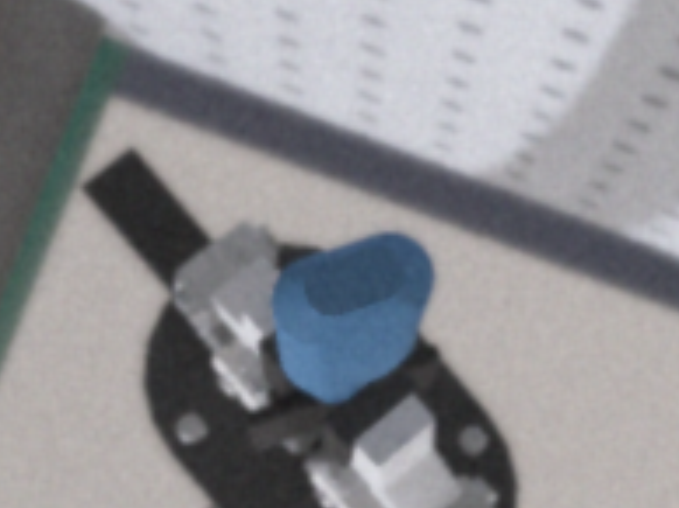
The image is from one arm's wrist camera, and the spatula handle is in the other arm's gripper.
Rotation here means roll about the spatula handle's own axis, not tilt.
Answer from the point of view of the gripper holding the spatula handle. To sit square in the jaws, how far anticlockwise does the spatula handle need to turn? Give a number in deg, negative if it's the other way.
-20

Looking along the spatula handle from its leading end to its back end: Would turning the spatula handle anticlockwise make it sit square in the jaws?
Yes

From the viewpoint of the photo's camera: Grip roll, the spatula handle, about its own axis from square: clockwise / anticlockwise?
Clockwise

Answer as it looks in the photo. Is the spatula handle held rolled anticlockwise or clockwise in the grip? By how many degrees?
Clockwise, 20°
